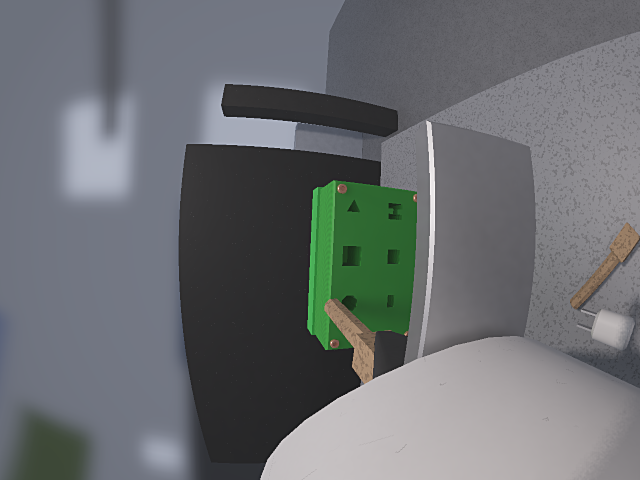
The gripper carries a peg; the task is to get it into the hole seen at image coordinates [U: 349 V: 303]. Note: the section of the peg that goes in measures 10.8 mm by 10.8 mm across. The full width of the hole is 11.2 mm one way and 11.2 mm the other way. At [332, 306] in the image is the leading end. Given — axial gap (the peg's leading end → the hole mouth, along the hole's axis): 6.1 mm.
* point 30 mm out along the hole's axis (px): [368, 316]
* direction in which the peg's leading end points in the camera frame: [-0.25, -0.08, 0.97]
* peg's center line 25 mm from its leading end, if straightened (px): [346, 318]
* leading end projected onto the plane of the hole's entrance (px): [329, 303]

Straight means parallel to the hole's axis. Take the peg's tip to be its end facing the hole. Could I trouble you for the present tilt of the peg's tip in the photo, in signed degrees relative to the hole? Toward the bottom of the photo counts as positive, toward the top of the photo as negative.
-4°

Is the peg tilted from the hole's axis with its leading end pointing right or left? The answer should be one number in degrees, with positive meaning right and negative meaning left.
0
